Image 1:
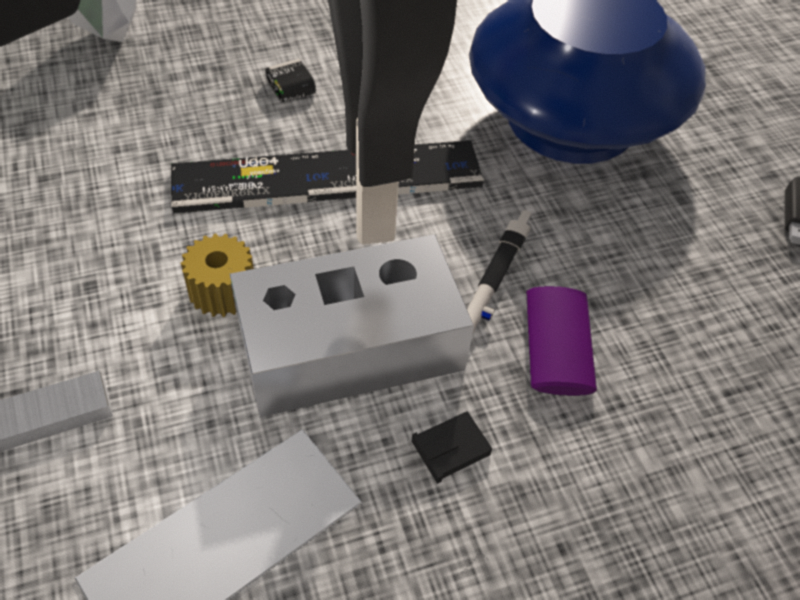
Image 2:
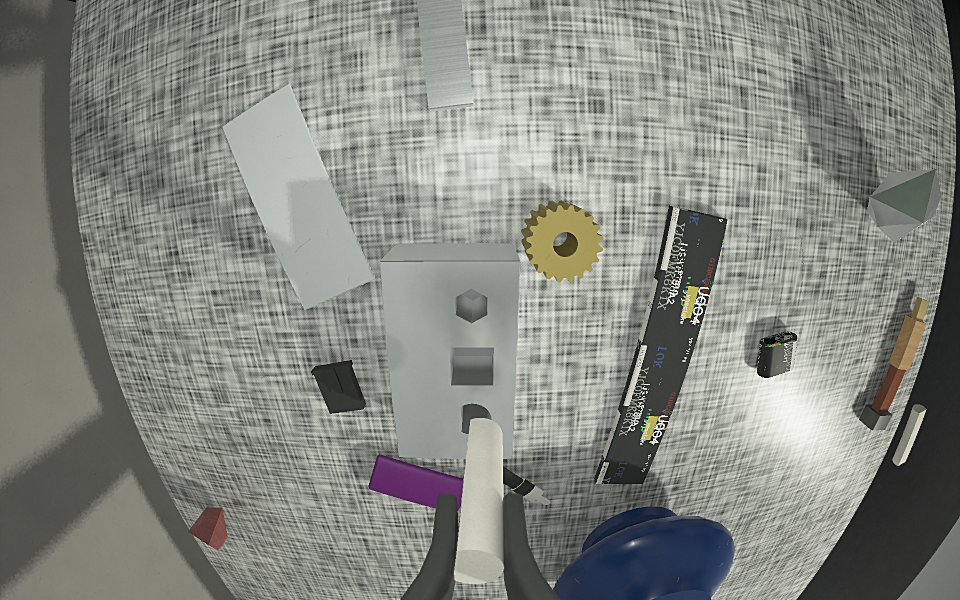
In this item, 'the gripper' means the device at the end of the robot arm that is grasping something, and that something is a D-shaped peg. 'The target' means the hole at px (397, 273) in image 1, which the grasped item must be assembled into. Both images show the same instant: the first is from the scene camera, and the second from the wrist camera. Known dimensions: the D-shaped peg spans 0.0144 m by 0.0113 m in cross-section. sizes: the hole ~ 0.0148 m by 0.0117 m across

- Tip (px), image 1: (376, 234)
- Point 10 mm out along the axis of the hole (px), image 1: (399, 256)
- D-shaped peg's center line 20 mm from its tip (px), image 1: (377, 197)
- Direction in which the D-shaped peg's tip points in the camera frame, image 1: [-0.04, 0.58, 0.82]
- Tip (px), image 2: (480, 435)
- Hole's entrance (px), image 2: (472, 419)
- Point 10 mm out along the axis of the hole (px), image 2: (472, 434)
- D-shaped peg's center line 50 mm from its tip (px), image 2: (473, 553)
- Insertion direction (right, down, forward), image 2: [0.00, -0.32, 0.95]
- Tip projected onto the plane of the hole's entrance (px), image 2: (480, 401)
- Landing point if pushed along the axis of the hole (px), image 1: (374, 271)

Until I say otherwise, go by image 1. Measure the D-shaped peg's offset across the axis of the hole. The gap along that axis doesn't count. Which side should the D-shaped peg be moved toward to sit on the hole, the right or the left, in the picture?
right

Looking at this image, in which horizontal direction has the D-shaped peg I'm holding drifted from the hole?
To the left.

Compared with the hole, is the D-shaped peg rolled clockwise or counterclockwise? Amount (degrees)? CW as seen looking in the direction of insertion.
Clockwise, 6 degrees

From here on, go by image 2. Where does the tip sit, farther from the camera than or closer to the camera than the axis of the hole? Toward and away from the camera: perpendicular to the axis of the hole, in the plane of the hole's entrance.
Closer

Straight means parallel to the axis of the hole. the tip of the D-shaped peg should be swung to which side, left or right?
left

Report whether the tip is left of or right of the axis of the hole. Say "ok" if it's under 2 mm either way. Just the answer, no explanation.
Right
